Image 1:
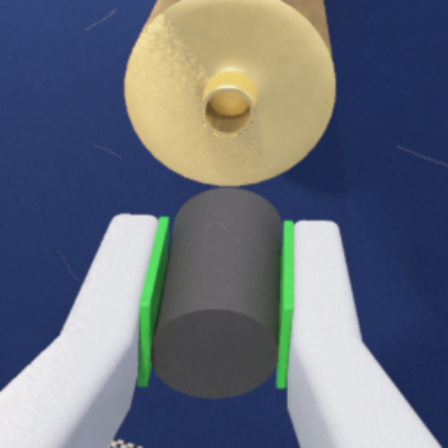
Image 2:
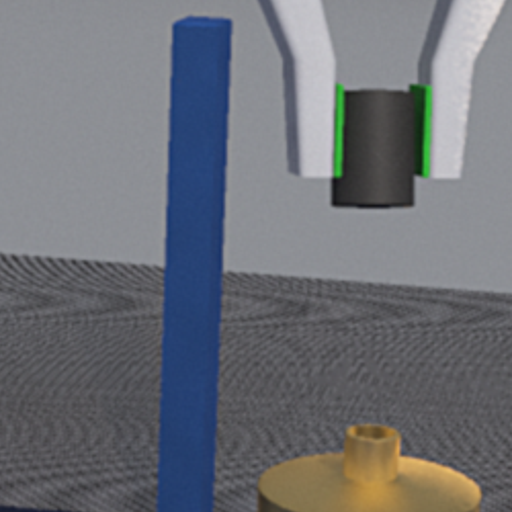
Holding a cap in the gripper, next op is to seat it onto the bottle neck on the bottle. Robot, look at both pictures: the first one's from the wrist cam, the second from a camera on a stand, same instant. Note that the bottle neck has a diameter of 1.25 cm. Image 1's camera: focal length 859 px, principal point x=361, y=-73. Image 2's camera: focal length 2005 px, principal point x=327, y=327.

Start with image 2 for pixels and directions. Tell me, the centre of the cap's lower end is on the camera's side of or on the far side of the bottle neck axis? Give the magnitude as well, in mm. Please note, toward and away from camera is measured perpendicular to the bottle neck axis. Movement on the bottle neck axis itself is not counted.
2.5 mm to the camera's side

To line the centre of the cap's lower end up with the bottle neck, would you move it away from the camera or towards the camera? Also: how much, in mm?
2.5 mm away

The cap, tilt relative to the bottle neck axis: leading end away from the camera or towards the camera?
Towards

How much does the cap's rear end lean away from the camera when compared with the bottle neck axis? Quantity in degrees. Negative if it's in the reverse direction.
13

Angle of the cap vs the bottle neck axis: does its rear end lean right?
No

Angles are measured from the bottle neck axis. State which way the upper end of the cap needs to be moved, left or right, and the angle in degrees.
Right, 3 degrees

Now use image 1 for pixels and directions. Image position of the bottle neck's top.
x=227, y=111

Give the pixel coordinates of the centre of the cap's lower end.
x=228, y=228

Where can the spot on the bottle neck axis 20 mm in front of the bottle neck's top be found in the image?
x=221, y=151

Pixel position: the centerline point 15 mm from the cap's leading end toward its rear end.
x=220, y=300

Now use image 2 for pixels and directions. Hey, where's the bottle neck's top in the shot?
x=372, y=432

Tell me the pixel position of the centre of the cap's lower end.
x=372, y=206

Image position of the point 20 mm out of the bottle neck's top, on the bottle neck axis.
x=377, y=346

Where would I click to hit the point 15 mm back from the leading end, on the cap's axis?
x=372, y=138

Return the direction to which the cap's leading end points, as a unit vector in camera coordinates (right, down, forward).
[0.00, 1.00, 0.02]

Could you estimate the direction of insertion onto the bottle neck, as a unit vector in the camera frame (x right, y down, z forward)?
[-0.05, 0.97, 0.24]

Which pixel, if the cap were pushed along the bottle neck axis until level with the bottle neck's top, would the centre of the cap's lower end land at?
x=359, y=434

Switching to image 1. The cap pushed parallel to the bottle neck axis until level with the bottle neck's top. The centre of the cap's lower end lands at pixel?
x=243, y=105
